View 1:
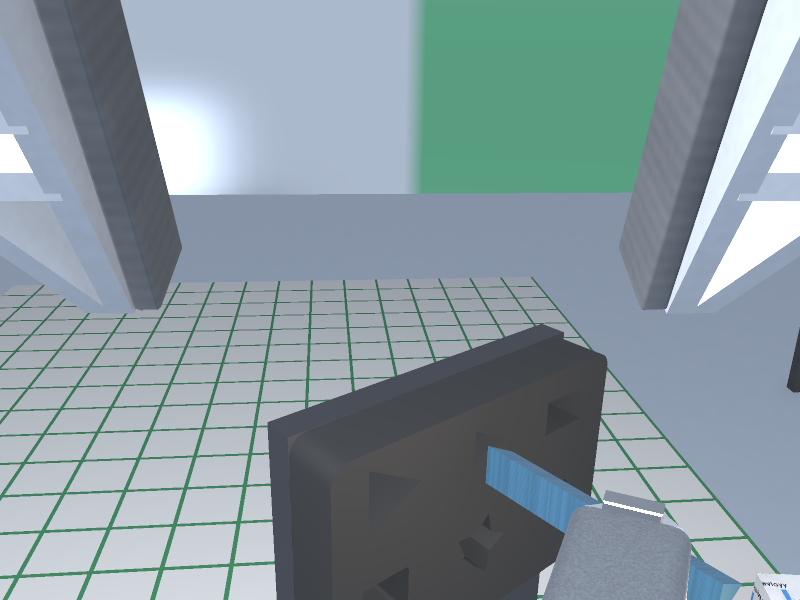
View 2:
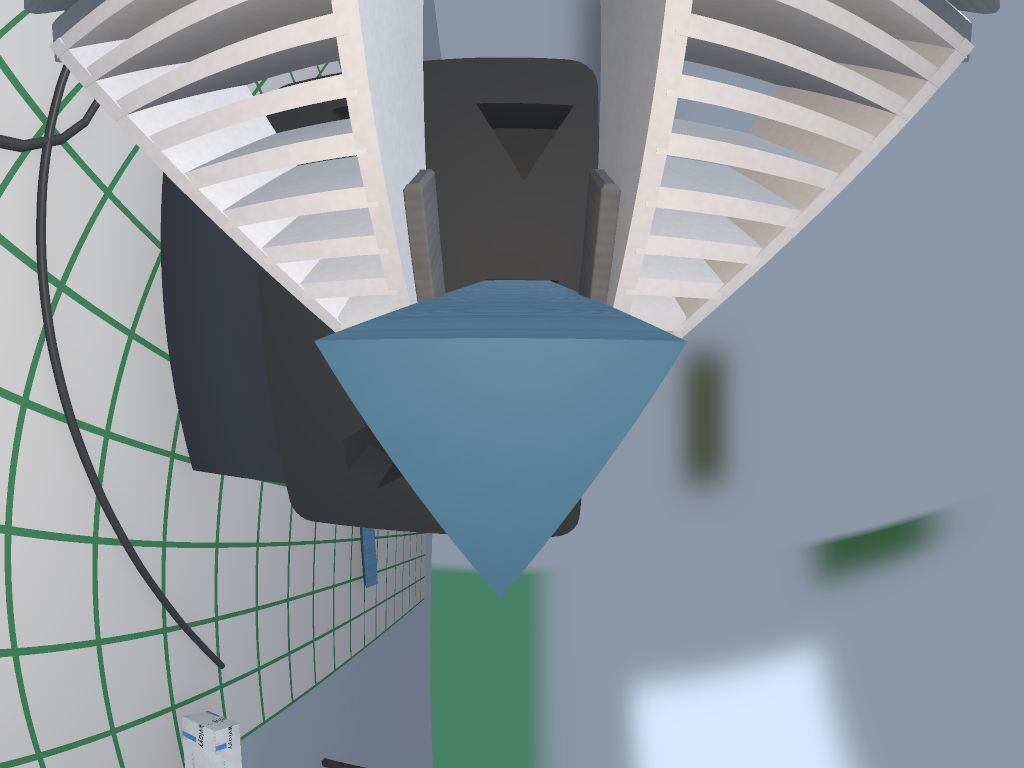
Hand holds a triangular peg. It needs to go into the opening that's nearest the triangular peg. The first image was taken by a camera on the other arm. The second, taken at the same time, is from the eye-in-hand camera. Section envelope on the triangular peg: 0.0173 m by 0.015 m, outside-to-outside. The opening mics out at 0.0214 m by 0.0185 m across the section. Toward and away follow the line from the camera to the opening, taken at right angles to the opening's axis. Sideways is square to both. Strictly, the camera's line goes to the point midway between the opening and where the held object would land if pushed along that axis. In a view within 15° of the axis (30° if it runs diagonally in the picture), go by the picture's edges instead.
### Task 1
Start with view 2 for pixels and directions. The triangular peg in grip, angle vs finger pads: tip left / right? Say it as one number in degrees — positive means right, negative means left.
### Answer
+1
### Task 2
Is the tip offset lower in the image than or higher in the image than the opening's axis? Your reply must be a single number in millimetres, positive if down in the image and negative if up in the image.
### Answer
-1.1
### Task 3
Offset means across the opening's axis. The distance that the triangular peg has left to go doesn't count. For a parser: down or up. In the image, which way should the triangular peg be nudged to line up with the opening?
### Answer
down
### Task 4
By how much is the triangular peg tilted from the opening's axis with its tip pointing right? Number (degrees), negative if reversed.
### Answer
+1
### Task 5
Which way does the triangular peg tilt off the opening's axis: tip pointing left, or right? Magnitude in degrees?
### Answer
Right, 1°
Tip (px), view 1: (495, 460)
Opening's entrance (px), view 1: (485, 449)
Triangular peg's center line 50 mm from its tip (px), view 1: (599, 522)
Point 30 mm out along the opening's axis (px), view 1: (542, 482)
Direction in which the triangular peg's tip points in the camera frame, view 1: [-0.65, -0.29, 0.71]
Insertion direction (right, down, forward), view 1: [-0.65, -0.27, 0.71]
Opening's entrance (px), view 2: (522, 300)
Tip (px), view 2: (517, 298)
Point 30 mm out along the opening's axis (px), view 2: (523, 310)
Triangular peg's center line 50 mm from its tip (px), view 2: (514, 320)
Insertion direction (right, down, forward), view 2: [0.01, -0.27, 0.96]
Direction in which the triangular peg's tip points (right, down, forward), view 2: [0.02, -0.27, 0.96]
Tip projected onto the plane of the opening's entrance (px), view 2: (517, 296)
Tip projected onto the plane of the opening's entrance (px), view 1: (483, 453)
